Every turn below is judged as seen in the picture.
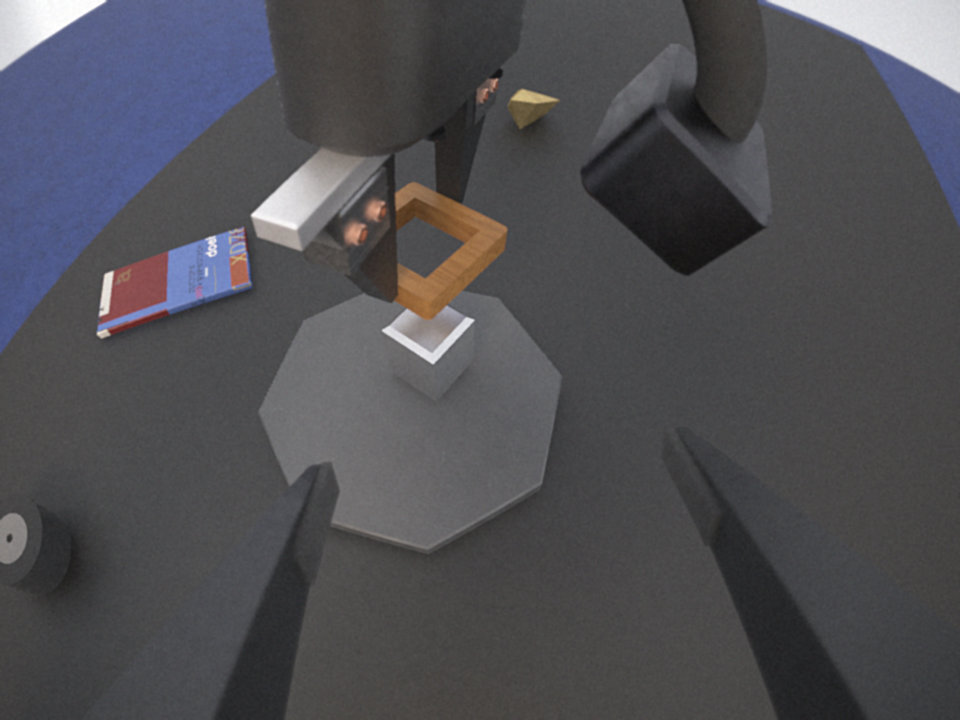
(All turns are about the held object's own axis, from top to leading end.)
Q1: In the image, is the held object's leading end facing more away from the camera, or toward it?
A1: away
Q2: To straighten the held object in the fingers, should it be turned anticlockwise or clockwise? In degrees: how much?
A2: 14 degrees anticlockwise
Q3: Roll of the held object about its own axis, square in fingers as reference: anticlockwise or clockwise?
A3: clockwise
